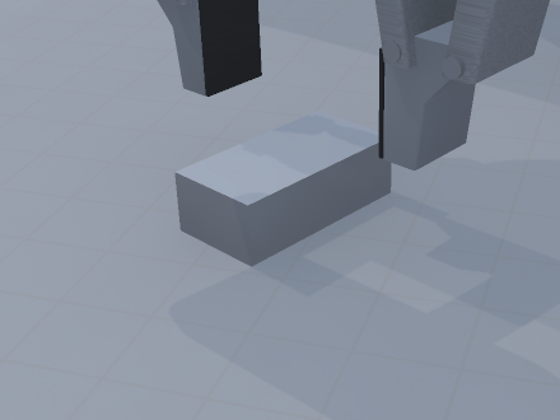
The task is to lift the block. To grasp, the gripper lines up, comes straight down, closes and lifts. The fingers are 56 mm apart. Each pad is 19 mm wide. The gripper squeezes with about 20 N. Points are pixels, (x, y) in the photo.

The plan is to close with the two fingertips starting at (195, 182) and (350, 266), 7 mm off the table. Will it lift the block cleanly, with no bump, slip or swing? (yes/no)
yes
